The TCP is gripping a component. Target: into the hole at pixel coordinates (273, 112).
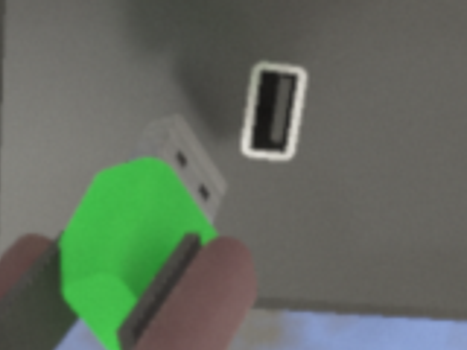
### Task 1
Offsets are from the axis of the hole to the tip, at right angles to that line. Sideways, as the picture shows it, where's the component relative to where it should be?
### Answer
Too far left
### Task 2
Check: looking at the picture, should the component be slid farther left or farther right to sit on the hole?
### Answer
Farther right
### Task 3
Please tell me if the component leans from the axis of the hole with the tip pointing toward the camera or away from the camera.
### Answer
Toward
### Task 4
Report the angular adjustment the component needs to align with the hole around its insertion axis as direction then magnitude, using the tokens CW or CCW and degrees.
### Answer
CW 34
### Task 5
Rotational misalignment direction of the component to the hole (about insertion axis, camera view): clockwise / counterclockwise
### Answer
counterclockwise
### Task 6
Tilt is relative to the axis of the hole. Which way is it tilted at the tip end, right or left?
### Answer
right
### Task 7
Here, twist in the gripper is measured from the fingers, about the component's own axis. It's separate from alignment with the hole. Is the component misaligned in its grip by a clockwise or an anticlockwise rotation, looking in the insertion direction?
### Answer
Anticlockwise
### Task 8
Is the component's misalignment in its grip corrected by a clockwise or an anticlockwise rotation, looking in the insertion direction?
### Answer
Clockwise
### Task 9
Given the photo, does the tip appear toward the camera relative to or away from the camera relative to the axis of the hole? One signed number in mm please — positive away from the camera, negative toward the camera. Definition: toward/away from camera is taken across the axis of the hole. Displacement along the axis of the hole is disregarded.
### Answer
4
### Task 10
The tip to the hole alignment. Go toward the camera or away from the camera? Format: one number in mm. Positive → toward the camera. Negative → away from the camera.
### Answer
4
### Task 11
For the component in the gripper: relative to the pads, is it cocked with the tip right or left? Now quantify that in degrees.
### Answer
Left, 5 degrees
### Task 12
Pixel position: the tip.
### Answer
(188, 154)
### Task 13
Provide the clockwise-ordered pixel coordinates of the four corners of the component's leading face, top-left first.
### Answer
(146, 122), (180, 111), (228, 184), (196, 195)
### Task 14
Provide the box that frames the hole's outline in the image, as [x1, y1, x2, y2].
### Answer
[248, 68, 299, 154]
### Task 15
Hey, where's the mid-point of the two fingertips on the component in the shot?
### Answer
(140, 265)
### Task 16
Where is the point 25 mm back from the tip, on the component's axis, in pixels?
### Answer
(126, 289)
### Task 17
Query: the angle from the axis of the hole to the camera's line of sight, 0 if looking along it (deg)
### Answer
30 degrees
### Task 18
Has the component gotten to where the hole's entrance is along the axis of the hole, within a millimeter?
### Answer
No
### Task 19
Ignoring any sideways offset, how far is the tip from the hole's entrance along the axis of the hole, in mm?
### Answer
6 mm
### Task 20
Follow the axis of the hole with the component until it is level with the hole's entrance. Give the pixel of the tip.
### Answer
(193, 130)
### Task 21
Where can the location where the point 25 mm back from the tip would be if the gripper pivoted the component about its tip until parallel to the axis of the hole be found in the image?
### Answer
(163, 277)
